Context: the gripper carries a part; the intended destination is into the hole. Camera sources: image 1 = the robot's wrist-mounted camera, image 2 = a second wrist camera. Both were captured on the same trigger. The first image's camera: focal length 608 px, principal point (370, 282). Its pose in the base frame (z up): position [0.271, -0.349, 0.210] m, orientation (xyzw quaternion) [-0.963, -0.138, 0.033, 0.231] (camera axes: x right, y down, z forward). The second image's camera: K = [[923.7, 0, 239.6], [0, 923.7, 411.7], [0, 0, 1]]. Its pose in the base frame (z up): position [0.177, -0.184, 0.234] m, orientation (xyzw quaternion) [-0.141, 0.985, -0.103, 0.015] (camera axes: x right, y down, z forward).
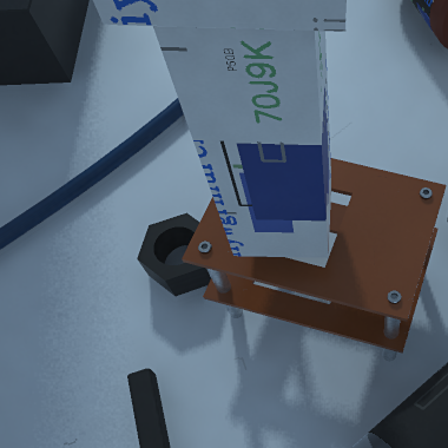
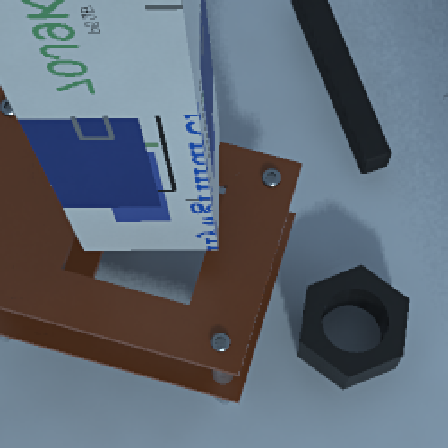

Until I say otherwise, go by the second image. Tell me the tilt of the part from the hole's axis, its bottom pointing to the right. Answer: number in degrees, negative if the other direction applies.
2

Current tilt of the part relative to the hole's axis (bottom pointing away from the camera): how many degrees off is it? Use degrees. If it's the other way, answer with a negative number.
-1

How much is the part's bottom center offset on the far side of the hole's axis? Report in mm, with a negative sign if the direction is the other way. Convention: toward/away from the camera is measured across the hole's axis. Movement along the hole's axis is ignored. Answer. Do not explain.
4.2

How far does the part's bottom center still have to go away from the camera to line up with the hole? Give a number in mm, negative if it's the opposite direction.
-4.2

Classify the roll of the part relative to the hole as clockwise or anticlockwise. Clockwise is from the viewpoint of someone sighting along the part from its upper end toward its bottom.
anticlockwise

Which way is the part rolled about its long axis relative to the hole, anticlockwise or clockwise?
anticlockwise

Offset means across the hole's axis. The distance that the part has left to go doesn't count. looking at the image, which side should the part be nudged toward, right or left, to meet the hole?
left

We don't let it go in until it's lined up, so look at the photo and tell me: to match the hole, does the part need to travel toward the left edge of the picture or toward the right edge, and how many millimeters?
Toward the left edge, 3.4 mm
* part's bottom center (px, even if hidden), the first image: (284, 218)
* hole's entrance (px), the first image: (296, 218)
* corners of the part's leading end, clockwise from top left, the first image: (245, 181), (329, 183), (326, 257), (236, 255)
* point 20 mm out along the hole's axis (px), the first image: (288, 179)
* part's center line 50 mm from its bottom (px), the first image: (263, 99)
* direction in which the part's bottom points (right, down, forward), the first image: [-0.03, 0.44, 0.90]
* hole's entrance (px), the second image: (145, 226)
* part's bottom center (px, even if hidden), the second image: (153, 189)
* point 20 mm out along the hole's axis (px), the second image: (134, 184)
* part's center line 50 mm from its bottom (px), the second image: (112, 43)
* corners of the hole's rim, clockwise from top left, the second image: (102, 150), (227, 184), (189, 304), (61, 269)
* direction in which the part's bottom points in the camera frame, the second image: [0.03, 0.22, 0.97]
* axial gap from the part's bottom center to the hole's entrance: 7.6 mm
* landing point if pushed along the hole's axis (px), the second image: (156, 205)
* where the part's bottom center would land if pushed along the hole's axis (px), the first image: (287, 231)
